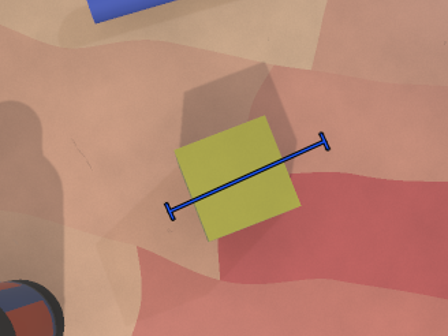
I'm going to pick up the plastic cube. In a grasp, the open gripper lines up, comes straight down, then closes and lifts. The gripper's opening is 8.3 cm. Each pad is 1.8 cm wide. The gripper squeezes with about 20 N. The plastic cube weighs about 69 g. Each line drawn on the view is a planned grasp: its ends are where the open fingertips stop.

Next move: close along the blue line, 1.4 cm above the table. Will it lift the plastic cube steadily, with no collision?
Yes.
